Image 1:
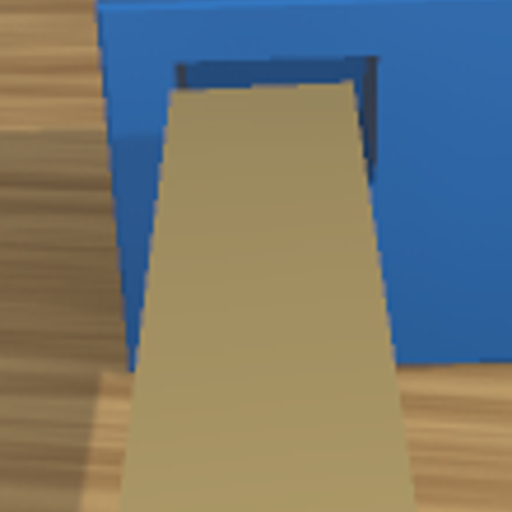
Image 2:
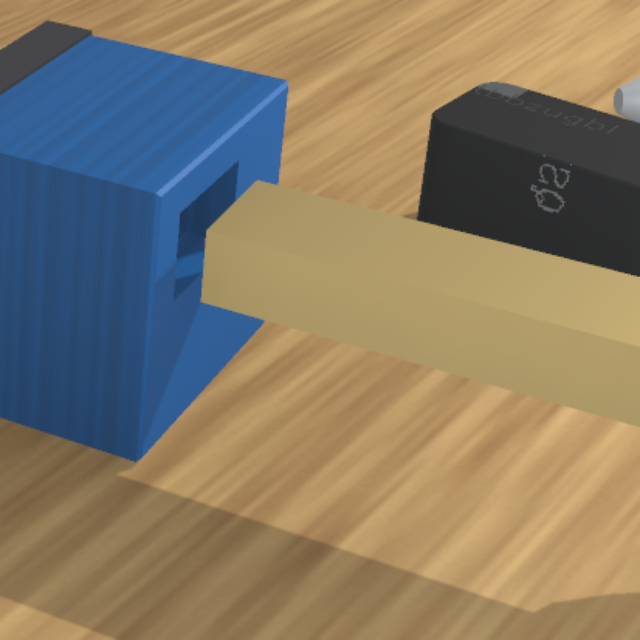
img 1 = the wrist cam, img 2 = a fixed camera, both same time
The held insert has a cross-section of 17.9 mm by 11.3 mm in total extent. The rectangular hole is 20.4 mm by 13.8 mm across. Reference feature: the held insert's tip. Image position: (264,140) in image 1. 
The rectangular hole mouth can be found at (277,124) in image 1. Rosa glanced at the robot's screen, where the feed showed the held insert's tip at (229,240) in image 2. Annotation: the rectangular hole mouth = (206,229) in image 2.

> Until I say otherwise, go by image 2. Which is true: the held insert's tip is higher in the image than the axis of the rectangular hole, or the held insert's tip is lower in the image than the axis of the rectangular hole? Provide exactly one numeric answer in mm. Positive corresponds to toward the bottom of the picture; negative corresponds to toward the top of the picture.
+1

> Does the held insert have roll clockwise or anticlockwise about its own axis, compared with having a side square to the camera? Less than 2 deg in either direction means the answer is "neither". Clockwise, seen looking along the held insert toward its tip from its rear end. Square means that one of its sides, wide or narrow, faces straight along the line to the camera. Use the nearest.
Anticlockwise

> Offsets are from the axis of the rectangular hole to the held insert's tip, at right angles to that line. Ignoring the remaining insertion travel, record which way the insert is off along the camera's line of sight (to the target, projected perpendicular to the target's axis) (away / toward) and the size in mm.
Toward, 1 mm

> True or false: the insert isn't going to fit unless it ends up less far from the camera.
False

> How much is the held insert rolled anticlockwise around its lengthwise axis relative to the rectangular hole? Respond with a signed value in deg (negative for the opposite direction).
+1.2
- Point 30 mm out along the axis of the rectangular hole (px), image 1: (281,262)
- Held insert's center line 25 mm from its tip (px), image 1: (265,257)
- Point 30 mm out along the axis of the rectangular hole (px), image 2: (408,283)
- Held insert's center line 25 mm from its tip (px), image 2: (399,285)
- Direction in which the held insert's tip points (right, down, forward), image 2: [-0.88, -0.25, 0.41]
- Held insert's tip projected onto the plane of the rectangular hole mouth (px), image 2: (202,232)
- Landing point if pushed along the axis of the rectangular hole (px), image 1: (263,124)

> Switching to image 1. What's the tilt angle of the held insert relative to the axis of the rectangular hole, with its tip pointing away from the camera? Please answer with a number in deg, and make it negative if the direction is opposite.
0.0

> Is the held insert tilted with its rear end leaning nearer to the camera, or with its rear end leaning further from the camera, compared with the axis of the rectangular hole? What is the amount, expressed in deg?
0.0 deg
